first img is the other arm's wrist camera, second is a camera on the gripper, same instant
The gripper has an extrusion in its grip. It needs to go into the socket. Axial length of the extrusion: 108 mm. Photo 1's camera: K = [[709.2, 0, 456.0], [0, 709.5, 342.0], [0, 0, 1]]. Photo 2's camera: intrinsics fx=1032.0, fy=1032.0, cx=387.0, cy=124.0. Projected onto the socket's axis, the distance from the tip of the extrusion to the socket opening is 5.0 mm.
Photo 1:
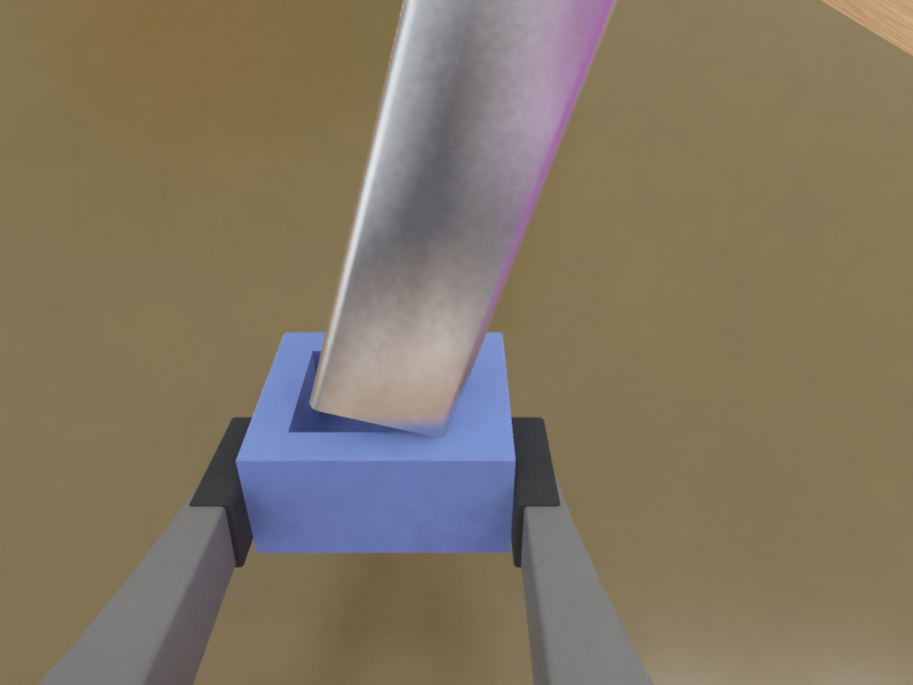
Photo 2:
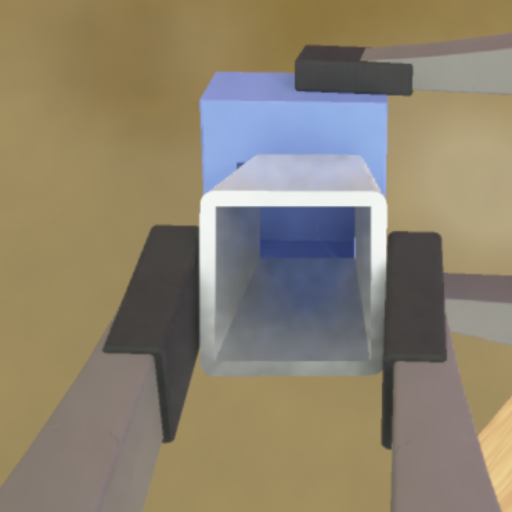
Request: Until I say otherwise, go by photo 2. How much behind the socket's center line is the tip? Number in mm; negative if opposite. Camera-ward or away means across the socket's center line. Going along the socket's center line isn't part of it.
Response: -5
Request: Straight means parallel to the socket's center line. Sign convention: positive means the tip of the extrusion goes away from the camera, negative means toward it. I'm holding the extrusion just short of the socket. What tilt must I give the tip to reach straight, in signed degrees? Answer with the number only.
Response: -17
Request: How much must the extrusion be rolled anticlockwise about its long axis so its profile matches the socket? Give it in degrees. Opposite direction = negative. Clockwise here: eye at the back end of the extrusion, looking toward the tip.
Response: 0
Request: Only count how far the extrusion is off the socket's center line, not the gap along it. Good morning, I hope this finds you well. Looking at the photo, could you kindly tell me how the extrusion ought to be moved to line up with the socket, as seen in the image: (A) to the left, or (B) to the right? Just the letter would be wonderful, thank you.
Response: A
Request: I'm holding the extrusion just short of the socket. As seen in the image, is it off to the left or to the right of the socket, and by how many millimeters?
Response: To the right, 3 mm
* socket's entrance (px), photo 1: x=368, y=388
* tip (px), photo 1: x=384, y=379
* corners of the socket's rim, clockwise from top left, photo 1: x=312, y=350, x=437, y=350, x=434, y=432, x=287, y=432
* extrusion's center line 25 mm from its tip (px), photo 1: x=412, y=289
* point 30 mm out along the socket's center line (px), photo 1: x=359, y=275
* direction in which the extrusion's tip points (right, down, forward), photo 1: [-0.29, 0.78, 0.56]
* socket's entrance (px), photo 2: x=296, y=218
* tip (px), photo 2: x=307, y=210
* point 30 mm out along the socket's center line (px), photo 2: x=287, y=266
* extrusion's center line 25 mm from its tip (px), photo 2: x=305, y=221
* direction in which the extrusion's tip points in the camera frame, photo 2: [-0.06, -0.03, 1.00]
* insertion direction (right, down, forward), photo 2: [-0.01, -0.31, 0.95]
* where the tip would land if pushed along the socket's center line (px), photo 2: x=309, y=203
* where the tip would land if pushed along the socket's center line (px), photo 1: x=385, y=397
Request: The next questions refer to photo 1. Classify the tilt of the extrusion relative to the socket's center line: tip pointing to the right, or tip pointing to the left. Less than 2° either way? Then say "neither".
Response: left
